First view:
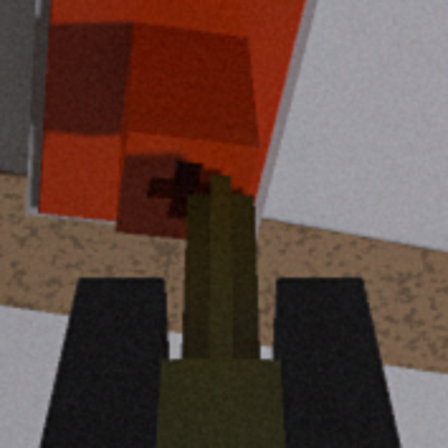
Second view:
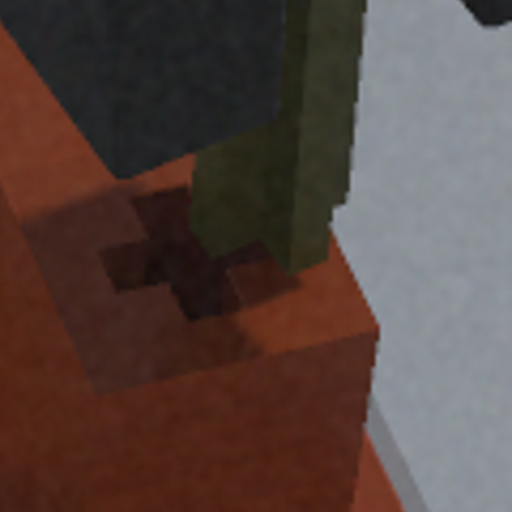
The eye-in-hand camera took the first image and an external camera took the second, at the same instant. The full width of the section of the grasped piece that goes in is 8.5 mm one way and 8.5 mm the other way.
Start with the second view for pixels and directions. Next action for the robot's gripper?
Twist the grasped piece 10° clockwise, as seen from its tail end. Move the grasped piece 4.2 mm to the left and 2.0 mm toward the viewer. Then push it straight in.
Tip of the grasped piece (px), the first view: (221, 202)
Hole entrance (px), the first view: (185, 191)
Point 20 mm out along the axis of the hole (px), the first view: (186, 304)
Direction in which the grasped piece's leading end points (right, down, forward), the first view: [-0.01, -0.69, 0.72]
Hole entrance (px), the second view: (187, 251)
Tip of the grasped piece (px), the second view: (268, 215)
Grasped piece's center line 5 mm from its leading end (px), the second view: (273, 154)
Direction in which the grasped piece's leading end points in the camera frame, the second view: [0.00, 0.56, 0.83]
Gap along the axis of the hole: 1.4 mm
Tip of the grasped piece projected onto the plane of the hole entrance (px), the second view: (266, 233)
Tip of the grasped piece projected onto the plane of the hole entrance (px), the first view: (220, 195)
